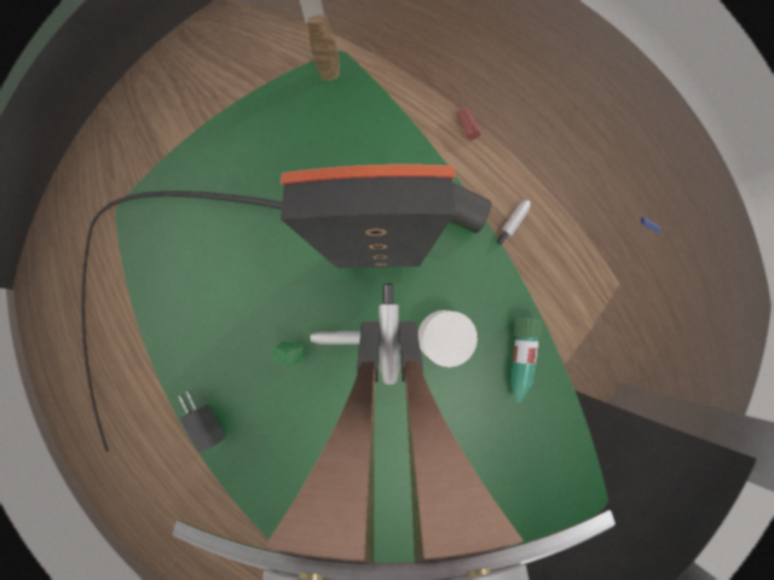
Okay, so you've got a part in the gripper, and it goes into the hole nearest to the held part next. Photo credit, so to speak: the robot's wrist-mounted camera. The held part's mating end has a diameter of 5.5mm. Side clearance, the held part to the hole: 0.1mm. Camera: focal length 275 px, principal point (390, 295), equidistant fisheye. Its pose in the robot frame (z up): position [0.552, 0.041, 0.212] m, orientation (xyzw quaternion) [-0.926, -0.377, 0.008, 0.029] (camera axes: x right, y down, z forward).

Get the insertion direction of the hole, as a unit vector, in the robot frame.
[-0.71, 0.70, 0.00]
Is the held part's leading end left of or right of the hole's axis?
Right
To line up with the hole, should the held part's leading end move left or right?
Left
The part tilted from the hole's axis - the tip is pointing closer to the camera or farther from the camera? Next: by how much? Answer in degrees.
1.0° farther
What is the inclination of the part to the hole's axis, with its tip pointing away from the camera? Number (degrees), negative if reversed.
1.0
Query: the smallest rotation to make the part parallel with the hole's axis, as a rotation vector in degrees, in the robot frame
[1, 1, 0]
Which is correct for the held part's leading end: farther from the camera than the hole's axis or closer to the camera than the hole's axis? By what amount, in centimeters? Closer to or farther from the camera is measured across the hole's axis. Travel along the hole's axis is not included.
Unclear from this view: somewhere between 0.00 cm and 1.10 cm farther. I'd look again from closer, or from another side.
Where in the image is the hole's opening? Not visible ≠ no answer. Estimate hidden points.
(378, 246)
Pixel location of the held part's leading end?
(388, 283)
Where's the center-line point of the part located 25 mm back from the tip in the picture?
(389, 333)
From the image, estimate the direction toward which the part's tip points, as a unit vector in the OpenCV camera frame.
[-0.02, -1.00, 0.08]
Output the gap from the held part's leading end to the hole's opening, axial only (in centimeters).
1.91
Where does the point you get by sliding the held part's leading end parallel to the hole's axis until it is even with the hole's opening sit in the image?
(387, 247)
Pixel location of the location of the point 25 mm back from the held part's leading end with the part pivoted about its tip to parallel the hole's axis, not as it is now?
(389, 333)
